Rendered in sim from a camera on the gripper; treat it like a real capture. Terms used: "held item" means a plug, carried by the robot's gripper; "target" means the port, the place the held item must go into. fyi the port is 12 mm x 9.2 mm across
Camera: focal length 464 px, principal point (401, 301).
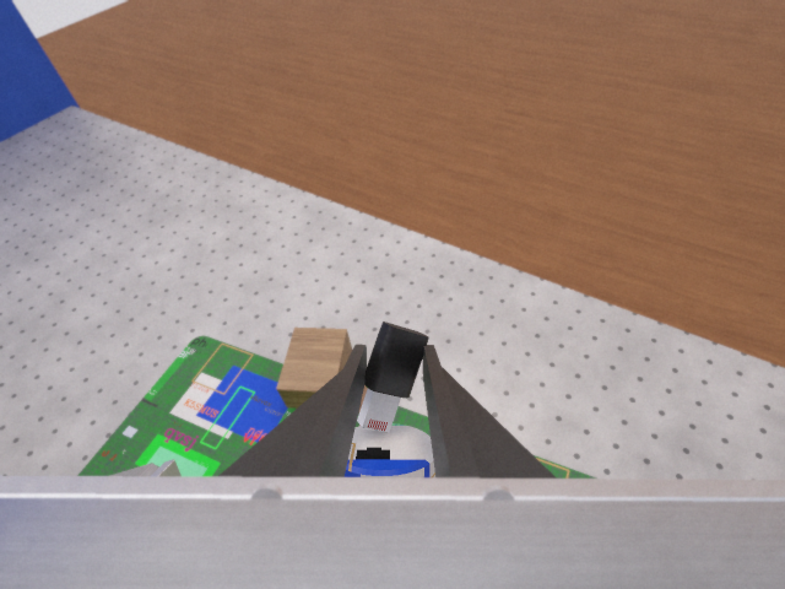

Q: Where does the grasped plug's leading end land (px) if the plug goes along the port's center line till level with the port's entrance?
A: (372, 435)
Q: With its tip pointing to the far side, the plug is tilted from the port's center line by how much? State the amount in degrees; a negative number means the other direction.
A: -6
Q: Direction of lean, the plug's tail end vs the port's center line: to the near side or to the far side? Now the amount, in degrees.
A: far side, 6°
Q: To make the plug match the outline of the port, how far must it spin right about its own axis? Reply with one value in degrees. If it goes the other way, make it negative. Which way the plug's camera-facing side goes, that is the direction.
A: -22
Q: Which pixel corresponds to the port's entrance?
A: (373, 454)
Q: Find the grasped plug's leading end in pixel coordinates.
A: (372, 427)
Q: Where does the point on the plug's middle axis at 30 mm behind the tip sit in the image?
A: (397, 353)
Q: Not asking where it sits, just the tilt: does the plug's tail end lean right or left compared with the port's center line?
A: right
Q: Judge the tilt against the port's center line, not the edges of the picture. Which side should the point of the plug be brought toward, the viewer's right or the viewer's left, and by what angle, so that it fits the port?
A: The viewer's right, 19°
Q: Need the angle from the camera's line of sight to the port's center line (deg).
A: 63°
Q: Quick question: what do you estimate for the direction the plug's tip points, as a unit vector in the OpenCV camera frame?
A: [-0.32, 0.95, 0.03]
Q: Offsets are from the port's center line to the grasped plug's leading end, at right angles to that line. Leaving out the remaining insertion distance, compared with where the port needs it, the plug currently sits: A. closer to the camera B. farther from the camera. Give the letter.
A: B
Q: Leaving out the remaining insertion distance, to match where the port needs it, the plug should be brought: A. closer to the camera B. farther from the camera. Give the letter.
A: A
